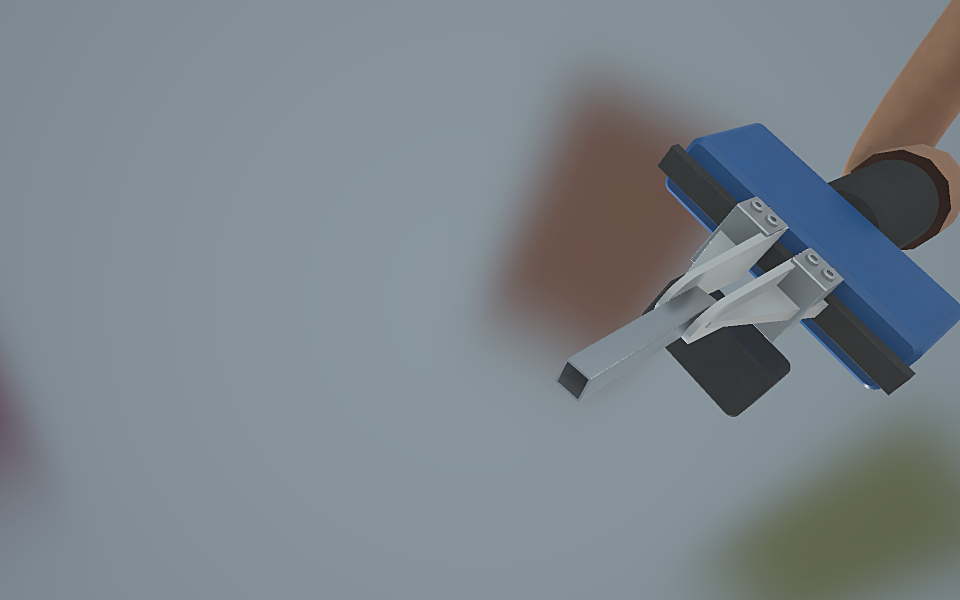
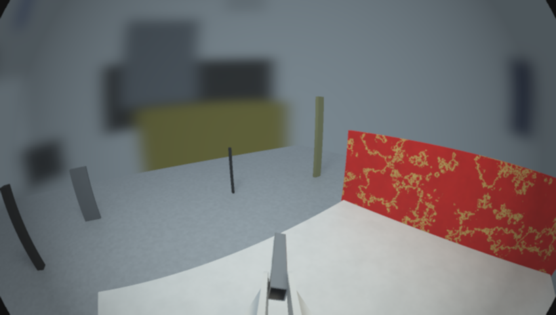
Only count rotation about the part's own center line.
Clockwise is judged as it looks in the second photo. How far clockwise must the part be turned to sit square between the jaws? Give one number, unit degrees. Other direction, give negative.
-9

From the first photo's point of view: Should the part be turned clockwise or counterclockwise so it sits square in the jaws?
Clockwise

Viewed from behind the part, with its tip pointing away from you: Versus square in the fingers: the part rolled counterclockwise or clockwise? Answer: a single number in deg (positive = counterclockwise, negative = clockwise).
-9

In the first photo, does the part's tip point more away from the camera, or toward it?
Toward

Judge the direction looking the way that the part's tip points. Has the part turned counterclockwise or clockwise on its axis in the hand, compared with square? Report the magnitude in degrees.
9° clockwise
